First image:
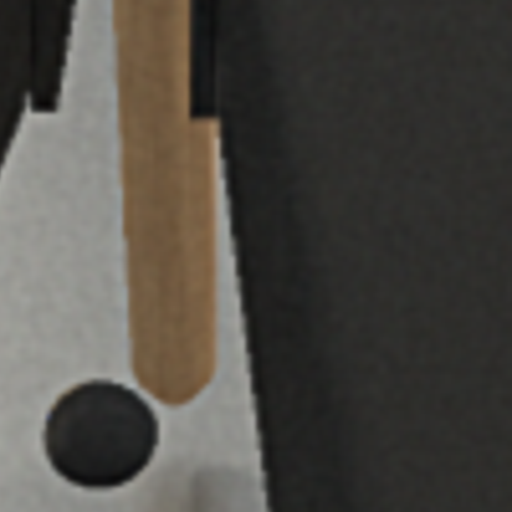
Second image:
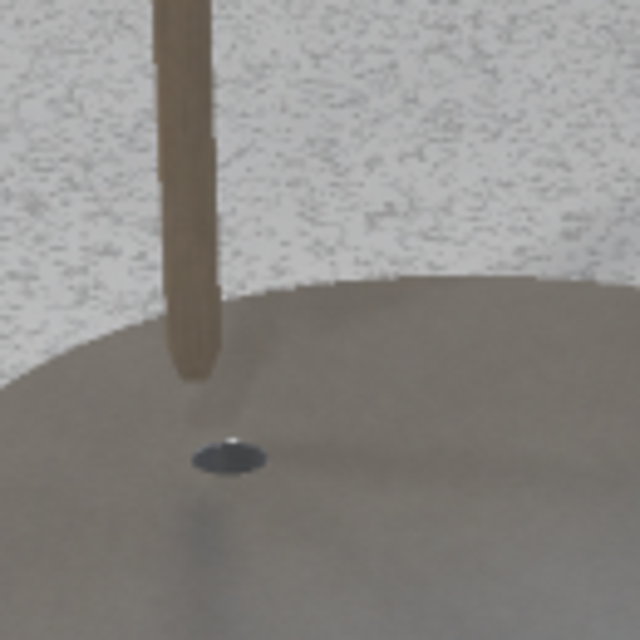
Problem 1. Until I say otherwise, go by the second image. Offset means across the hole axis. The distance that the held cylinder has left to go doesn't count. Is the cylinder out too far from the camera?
Yes

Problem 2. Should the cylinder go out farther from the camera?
No

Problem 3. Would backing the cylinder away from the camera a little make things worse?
Yes

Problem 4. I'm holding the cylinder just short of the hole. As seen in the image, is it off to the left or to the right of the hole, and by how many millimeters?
To the left, 2.8 mm
